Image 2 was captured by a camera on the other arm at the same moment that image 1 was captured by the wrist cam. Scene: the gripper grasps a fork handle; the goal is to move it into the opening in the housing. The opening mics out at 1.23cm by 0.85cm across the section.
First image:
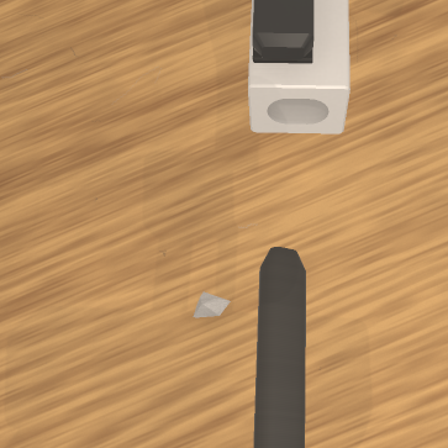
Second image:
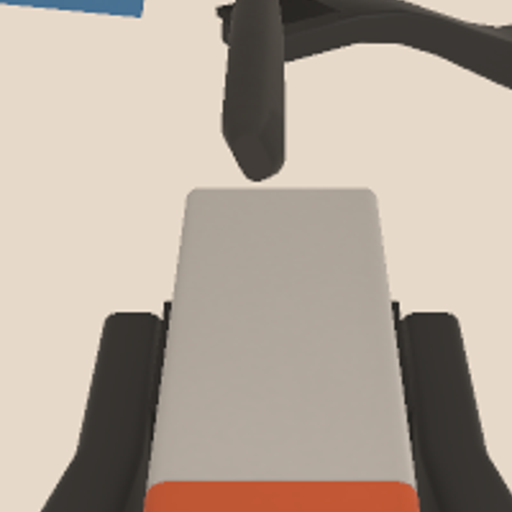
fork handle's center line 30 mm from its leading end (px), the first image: (280, 408)

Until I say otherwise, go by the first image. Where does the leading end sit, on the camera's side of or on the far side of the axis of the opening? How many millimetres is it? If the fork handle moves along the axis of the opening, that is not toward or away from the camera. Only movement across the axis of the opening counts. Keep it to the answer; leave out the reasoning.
far side, 3 mm

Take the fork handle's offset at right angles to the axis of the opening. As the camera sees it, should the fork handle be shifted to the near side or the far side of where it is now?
the near side
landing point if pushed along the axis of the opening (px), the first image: (286, 120)
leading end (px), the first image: (283, 251)
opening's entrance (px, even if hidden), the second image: (281, 291)
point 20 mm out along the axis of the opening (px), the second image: (281, 180)
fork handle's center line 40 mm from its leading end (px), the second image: (258, 21)
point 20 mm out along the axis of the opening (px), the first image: (296, 200)
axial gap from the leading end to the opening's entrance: 29 mm
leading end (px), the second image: (252, 158)
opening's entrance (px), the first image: (297, 111)

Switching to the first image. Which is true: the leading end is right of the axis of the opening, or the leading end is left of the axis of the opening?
left

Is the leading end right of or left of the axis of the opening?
left
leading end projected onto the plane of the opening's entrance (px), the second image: (245, 315)

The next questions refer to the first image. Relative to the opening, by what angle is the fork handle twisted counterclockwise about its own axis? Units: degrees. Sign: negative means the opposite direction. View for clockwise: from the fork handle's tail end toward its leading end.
-25

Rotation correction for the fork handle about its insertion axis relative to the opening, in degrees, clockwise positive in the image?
-25
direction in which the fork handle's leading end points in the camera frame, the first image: [0.02, -0.94, 0.35]

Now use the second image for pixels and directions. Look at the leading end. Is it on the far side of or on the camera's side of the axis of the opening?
far side
